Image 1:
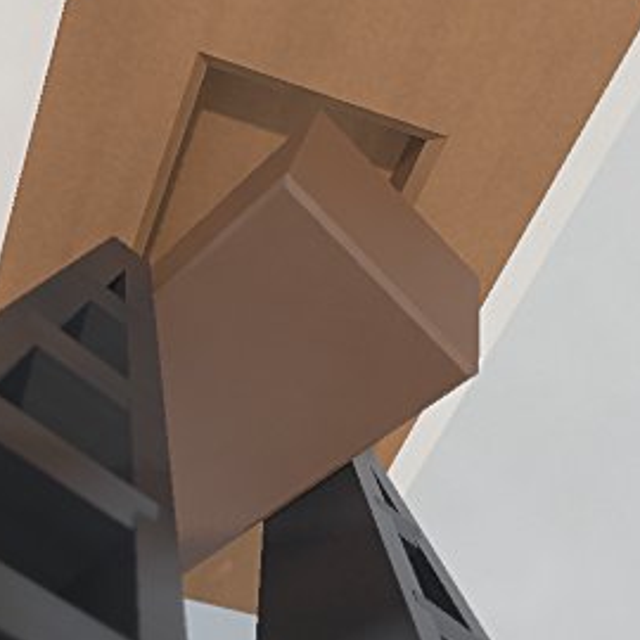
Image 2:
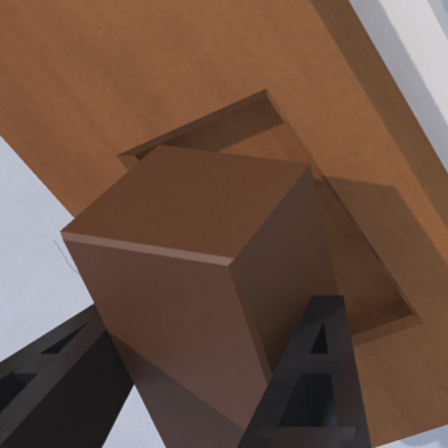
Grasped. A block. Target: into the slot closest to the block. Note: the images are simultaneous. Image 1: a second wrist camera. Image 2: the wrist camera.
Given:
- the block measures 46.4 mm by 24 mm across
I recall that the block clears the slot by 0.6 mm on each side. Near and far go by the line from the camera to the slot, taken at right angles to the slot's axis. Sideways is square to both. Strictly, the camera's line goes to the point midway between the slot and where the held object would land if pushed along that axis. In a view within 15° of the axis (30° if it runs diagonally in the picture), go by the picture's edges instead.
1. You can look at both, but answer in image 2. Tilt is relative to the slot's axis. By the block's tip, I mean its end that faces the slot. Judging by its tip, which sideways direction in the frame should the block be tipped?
Left
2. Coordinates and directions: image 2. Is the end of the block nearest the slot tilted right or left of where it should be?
right
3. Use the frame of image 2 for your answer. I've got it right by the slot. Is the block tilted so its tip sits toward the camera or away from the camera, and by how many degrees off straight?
Tip toward the camera, 11°
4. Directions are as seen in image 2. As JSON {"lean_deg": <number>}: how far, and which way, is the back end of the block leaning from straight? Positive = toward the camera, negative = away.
{"lean_deg": -11}
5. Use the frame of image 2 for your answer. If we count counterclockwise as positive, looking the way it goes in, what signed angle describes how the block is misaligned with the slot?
-24°
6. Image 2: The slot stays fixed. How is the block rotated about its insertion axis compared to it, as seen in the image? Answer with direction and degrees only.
clockwise 24 degrees
